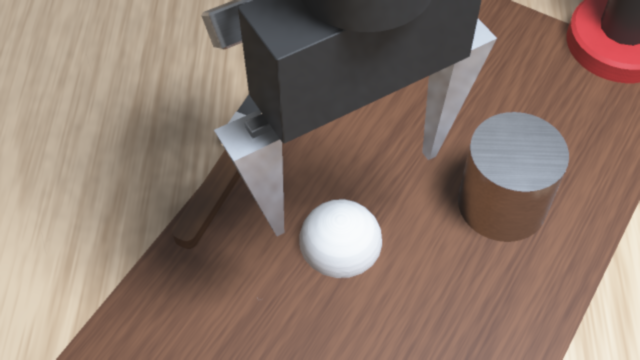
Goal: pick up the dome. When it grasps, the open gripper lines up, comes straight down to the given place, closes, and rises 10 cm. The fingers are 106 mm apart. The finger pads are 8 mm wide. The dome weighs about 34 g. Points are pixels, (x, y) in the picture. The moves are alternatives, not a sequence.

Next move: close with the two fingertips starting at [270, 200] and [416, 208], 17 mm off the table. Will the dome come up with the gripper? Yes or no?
No

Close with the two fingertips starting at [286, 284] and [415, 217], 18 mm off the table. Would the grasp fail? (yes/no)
yes
